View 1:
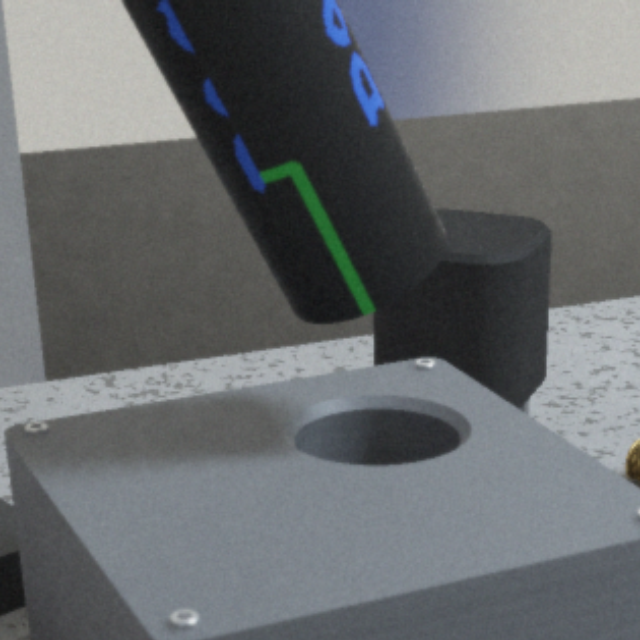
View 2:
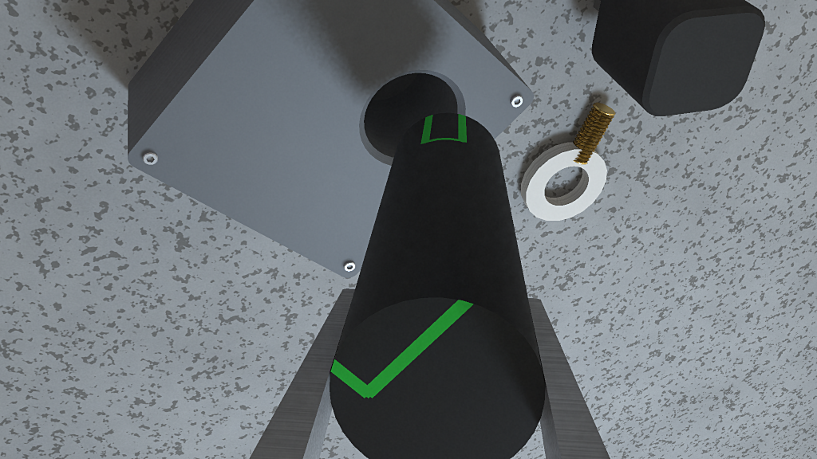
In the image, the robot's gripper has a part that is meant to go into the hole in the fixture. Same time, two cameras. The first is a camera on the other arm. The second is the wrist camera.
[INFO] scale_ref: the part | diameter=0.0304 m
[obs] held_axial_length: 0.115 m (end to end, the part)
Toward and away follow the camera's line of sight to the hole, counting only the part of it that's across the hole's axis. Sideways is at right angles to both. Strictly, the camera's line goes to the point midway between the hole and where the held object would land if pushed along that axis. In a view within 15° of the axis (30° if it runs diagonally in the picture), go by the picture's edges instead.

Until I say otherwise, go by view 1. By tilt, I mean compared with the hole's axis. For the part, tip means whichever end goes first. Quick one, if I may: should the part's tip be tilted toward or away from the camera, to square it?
Toward

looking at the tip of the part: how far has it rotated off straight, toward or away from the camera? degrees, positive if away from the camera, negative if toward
+12°

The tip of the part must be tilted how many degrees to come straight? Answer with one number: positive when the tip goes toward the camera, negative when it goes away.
+12°

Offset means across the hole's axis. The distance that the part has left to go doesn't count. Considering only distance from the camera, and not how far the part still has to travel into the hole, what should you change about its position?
Move it closer to the camera

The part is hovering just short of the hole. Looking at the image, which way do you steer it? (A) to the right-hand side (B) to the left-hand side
A

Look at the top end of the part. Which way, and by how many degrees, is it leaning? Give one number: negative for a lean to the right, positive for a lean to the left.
+24°
